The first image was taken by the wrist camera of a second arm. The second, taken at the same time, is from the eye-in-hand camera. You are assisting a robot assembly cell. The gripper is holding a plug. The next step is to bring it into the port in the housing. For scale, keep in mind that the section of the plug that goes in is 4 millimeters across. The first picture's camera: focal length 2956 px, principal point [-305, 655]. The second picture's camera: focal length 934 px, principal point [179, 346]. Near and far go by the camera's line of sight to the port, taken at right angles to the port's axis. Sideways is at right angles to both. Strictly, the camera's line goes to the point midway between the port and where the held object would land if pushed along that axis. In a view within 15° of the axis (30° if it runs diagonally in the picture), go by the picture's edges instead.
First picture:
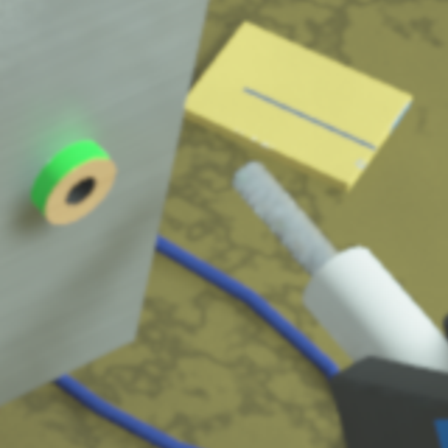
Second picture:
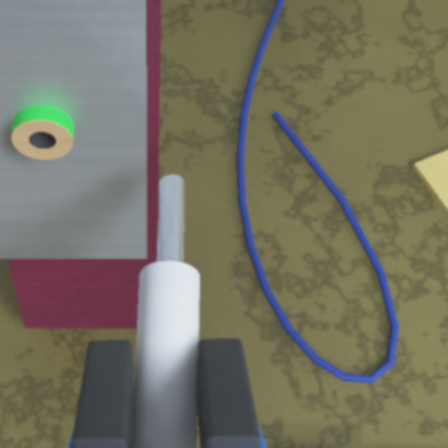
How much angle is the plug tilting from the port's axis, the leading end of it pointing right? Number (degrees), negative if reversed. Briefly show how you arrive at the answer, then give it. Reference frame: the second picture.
Leading end at [172, 179]
30 mm back along its center line: [167, 347]
If it were straight, that would be at [175, 346]
The difference has a component of 8.4 px left
At about 6.85 px/mm, that's 8.4 / 6.85 = 1.2 mm
Its back end leans asin(1.2 / 30) = 2° that way, so its leading end points right
=> +2

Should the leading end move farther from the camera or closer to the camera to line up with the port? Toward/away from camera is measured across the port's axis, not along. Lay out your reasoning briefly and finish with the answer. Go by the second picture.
The second picture: leading end at [172, 179], port at [42, 140]
The first picture: leading end at [244, 172], port at [80, 191]
Let g be the gap along the axis, d the offset away from the second picture's camera, and s the offset to the right in the second picture
s ≈ 20.7 mm
In the second picture it looks 4.2 mm out along the axis: 0.78 g + 0.63 d - 0.06 s = 4.2
In the first picture it looks 15.1 mm across the axis (right is positive): -0.58 d + 0.81 s = 15.1
Solving: g = 4.7 mm, d = 2.9 mm
=> closer

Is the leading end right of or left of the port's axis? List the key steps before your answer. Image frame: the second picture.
Leading end at [172, 179], port at [42, 140]
Gap along the axis ≈ 4.6 mm
Pushed straight in, it lands at [172, 156]
Its miss has a component of 130.0 px right
Scale that way ≈ 6.28 px/mm
Offset = 130.0 / 6.28 = 20.7 mm
=> right

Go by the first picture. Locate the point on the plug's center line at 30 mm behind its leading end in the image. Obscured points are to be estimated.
[400, 352]

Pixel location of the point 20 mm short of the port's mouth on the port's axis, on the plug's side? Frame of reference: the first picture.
[187, 308]

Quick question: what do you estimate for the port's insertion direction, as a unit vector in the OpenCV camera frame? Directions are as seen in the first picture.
[-0.52, -0.72, 0.46]

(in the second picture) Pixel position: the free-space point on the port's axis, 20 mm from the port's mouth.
[36, 247]

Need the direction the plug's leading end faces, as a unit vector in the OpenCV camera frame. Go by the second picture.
[0.02, -0.90, 0.44]

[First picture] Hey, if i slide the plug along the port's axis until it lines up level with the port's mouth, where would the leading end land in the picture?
[220, 146]
